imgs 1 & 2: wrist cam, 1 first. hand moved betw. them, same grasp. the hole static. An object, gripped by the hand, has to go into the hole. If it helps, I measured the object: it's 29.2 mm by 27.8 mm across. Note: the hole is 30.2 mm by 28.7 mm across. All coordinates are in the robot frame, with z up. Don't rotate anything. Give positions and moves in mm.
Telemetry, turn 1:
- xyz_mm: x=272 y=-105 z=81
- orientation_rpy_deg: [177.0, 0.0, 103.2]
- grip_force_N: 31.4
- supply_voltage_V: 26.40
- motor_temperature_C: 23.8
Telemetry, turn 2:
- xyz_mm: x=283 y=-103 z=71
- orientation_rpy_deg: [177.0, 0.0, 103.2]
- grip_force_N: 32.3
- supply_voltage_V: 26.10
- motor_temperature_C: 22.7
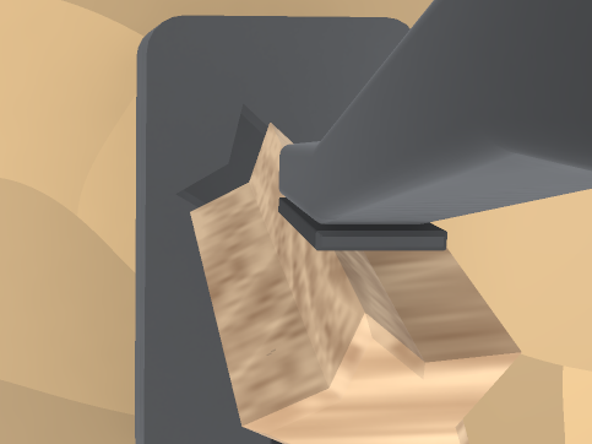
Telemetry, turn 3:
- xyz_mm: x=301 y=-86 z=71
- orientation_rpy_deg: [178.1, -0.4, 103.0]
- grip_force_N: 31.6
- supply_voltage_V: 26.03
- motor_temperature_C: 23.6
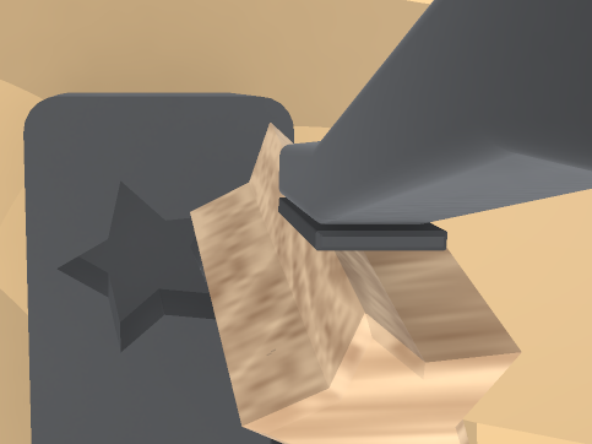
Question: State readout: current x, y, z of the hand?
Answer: x=301 y=-86 z=71
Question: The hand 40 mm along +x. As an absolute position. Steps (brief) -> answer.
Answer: Now at x=301 y=-86 z=71
Move by x=40 y=0 z=0
x: 301 + 40 = 341
y: -86 + 0 = -86
z: 71 + 0 = 71
=> x=341 y=-86 z=71
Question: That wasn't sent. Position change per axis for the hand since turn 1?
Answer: x=29 y=19 z=-10
